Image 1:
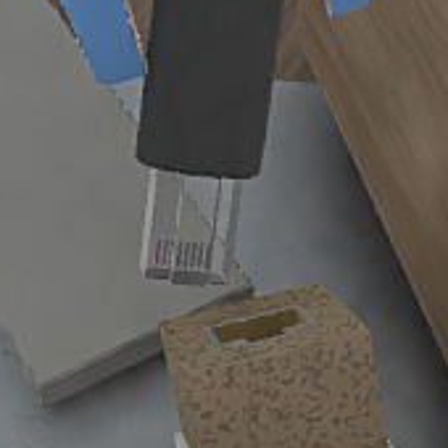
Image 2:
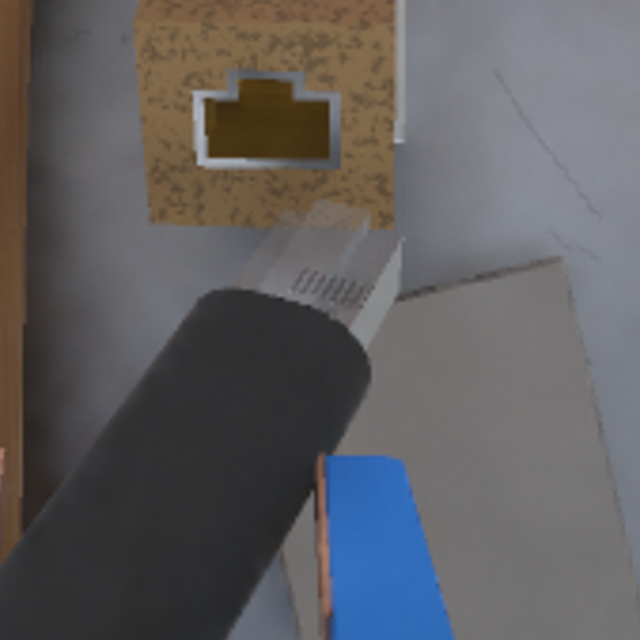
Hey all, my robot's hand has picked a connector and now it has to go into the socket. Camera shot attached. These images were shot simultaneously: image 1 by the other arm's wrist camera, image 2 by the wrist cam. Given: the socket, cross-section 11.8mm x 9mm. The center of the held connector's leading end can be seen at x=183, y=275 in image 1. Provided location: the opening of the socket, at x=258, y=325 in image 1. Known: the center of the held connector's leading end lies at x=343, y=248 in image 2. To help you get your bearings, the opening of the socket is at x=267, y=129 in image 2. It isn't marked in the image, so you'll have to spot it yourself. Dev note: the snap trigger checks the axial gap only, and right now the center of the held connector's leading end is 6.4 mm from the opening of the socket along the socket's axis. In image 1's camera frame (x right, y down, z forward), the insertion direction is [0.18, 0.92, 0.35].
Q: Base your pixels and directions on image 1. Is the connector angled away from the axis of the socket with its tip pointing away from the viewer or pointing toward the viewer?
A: Toward
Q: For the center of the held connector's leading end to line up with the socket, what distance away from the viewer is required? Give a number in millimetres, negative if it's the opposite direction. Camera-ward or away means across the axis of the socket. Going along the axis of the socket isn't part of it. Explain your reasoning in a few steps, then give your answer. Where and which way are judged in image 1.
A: Image 1: tip at x=183, y=275, socket at x=258, y=325
Image 2: tip at x=343, y=248, socket at x=267, y=129
Let g be the gap along the axis, d the offset away from image 1's camera, and s the offset to the right in image 1
s ≈ -8.6 mm
In image 1 it looks 8.7 mm out along the axis: 0.94 g + 0.34 d + 0.01 s = 8.7
In image 2 it looks 10.3 mm out along the axis: 0.56 g + 0.83 d + 0.01 s = 10.3
Solving: g = 6.4 mm, d = 8.2 mm
Final answer: -8.2
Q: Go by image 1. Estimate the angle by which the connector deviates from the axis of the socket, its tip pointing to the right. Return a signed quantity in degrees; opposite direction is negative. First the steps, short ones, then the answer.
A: Tip at x=183, y=275
30 mm back along its center line: x=212, y=55
If it were straight, that would be at x=138, y=59
The difference has a component of 73.3 px to the right
At about 7.65 px/mm, that's 73.3 / 7.65 = 9.6 mm
Its back end leans asin(9.6 / 30) = 19° that way, so its tip points to the left
Final answer: -19
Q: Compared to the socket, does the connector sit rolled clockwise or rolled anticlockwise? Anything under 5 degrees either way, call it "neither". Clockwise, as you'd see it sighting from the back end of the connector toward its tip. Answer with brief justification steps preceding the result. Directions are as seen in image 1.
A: Across its tip, its midline runs from x=142, y=272 to x=225, y=279
Matched to the socket, that would run from x=142, y=272 to x=224, y=279
So it's rolled about 2° clockwise
Final answer: neither
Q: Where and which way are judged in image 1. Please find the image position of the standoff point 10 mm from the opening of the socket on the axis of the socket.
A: x=244, y=255
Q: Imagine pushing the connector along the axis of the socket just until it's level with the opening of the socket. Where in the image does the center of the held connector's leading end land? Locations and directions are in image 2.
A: x=345, y=208
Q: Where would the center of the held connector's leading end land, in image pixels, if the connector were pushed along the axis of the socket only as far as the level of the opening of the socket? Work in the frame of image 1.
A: x=193, y=319
